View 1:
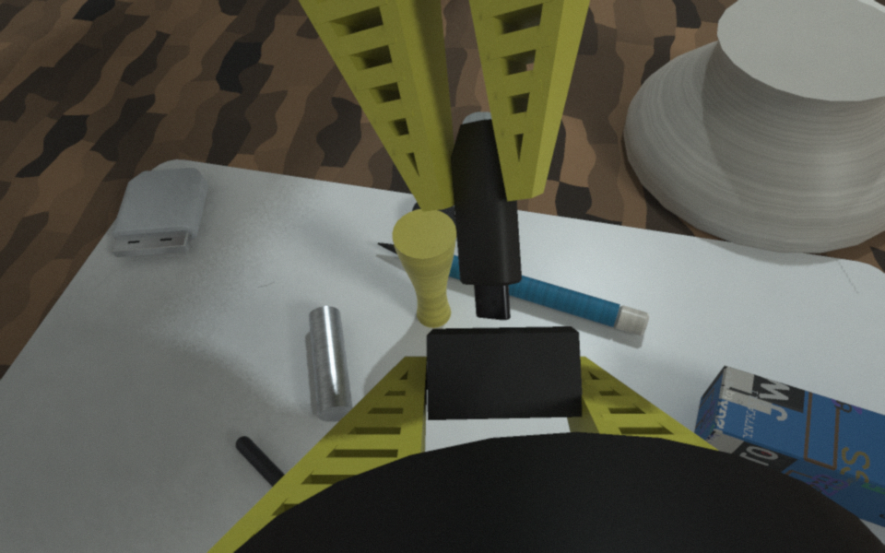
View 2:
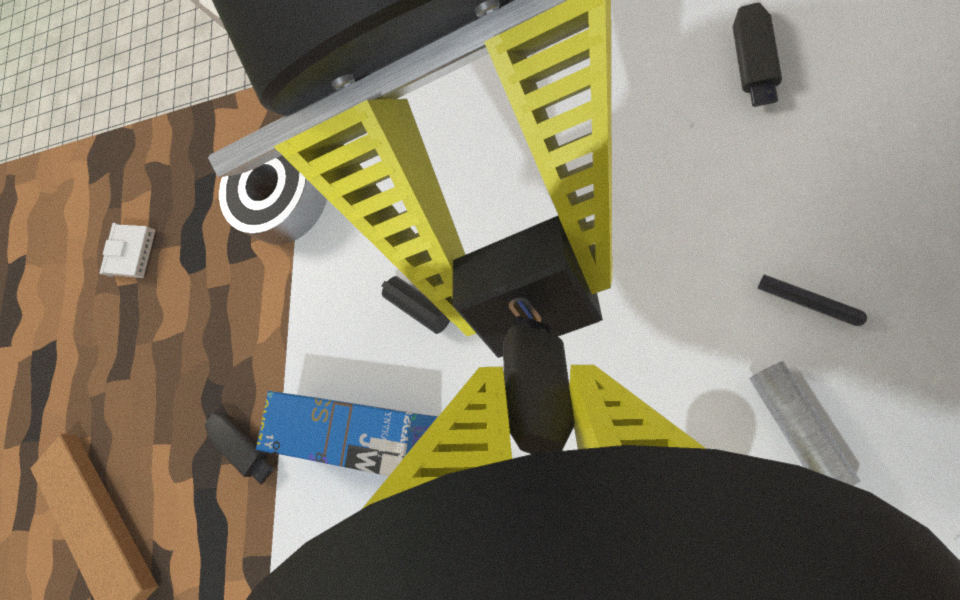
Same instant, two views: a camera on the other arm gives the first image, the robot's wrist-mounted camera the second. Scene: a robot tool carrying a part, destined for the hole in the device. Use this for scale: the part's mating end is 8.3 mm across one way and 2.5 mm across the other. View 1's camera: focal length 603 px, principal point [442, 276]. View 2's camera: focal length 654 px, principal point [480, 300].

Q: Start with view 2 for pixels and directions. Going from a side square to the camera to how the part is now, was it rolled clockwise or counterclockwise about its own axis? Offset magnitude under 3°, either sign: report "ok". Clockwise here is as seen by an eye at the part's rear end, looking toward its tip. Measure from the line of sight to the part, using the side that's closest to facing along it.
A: clockwise
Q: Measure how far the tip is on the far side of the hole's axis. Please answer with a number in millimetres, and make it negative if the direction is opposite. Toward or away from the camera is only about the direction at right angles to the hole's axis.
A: 1
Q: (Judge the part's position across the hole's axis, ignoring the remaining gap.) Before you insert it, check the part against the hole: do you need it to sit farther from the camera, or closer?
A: Closer
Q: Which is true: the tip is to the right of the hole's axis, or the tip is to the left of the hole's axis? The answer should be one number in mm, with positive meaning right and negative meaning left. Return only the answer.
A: 1
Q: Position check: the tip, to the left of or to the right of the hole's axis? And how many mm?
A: right, 1 mm
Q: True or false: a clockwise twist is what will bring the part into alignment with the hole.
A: True
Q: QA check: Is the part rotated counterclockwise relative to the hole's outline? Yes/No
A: Yes
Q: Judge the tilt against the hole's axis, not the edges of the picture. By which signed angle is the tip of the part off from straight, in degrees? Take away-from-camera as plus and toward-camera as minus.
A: +15°
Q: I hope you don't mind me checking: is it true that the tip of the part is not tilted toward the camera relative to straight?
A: Yes
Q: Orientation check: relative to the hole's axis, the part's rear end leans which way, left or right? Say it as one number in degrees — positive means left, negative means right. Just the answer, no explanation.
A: 1
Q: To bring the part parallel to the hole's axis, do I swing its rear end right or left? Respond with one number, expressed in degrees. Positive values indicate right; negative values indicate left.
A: 1
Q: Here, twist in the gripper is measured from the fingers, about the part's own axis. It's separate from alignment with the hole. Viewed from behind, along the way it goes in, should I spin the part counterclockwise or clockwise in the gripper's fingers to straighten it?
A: counterclockwise
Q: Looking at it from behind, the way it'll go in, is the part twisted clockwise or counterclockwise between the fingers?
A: clockwise
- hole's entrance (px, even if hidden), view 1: [498, 329]
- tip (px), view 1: [493, 318]
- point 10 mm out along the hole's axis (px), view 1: [496, 278]
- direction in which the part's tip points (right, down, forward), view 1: [0.08, 0.99, 0.12]
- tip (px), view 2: [532, 323]
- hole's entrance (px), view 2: [525, 312]
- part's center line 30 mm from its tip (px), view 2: [538, 416]
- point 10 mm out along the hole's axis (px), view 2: [528, 347]
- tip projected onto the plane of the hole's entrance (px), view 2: [531, 315]
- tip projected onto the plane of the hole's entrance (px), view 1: [493, 329]
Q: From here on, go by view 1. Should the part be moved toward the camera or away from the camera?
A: toward the camera
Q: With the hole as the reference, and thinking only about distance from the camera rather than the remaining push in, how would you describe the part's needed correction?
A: Closer to the camera
